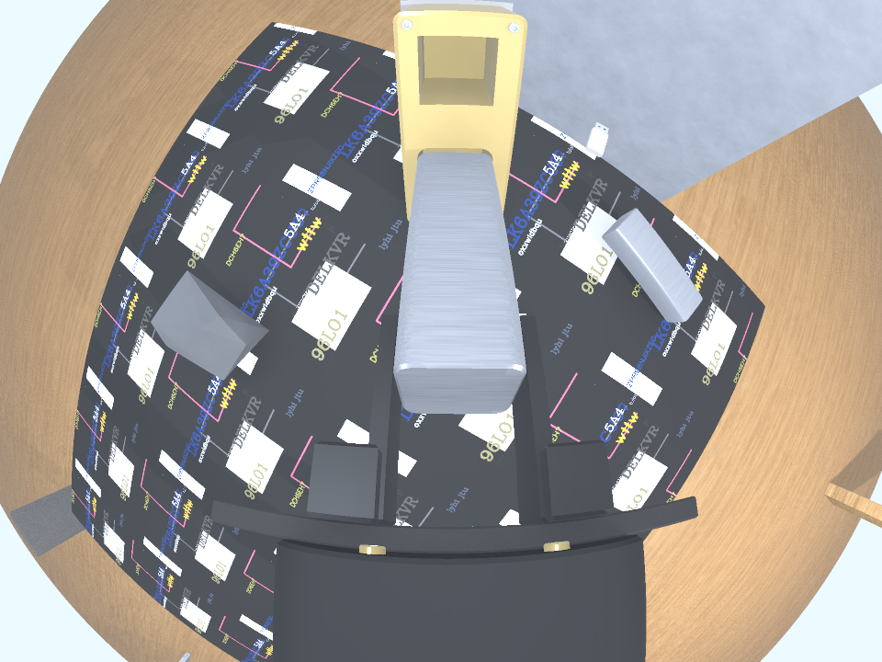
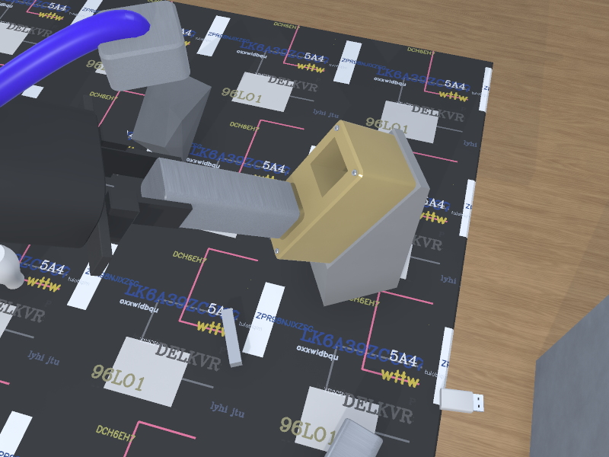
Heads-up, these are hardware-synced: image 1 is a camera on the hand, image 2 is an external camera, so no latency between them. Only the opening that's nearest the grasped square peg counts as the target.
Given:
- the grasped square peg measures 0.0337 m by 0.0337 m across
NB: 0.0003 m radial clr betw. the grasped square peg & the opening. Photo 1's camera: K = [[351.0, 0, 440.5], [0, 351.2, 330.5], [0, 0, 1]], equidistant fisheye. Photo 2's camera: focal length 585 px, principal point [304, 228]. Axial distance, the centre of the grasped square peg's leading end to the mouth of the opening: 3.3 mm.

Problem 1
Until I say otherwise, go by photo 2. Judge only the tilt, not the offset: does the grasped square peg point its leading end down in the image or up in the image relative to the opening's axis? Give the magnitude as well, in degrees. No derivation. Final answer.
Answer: 0 degrees
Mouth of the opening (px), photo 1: [454, 179]
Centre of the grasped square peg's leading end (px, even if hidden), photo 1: [454, 182]
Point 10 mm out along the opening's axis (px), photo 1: [454, 190]
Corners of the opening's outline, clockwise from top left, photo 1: [416, 148], [493, 149], [487, 208], [419, 207]
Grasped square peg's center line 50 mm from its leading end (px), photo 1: [456, 256]
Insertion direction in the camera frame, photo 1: [0.01, -0.84, 0.55]
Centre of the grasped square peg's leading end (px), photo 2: [283, 210]
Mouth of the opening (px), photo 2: [287, 211]
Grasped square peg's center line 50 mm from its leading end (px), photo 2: [225, 201]
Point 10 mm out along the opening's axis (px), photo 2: [276, 209]
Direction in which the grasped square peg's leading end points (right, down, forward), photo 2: [0.79, 0.11, 0.60]
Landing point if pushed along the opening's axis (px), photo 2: [287, 210]
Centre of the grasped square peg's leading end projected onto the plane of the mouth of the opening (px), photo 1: [454, 179]

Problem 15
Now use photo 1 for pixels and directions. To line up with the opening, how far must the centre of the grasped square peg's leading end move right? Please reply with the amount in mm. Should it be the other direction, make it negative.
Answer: +0.1
